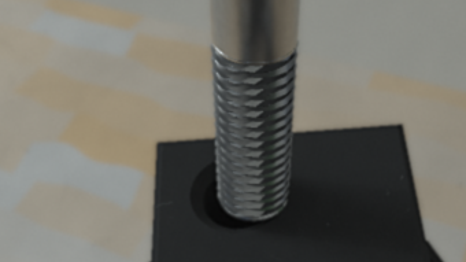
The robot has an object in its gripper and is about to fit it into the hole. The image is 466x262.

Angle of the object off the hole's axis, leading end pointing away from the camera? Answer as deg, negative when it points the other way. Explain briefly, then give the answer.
Leading end at (253, 196)
20 mm back along its center line: (254, 81)
If it were straight, that would be at (239, 94)
The difference has a component of 11.8 px away from the camera
At about 6.26 px/mm, that's 11.8 / 6.26 = 1.9 mm
Its tail end leans asin(1.9 / 20) = 5° that way, so its leading end points toward the camera
Final answer: -5
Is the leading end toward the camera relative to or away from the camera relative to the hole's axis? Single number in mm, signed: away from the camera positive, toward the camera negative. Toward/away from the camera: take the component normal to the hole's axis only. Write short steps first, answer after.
Leading end at (253, 196), hole at (237, 192)
Gap along the axis ≈ 0.9 mm
Pushed straight in, it lands at (254, 199)
Its miss has a component of 9.8 px toward the camera
Scale that way ≈ 5.74 px/mm
Offset = 9.8 / 5.74 = 1.7 mm
Final answer: -1.7
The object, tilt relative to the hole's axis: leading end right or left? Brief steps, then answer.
Leading end at (253, 196)
20 mm back along its center line: (254, 81)
If it were straight, that would be at (239, 94)
The difference has a component of 16.9 px right
At about 8.58 px/mm, that's 16.9 / 8.58 = 2.0 mm
Its tail end leans asin(2.0 / 20) = 6° that way, so its leading end points left
Final answer: Left
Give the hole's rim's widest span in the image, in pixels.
74 px
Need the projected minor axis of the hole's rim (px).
59 px
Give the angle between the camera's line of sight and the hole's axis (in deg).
37°
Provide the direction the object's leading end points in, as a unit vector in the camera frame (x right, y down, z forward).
[-0.05, 0.62, 0.78]
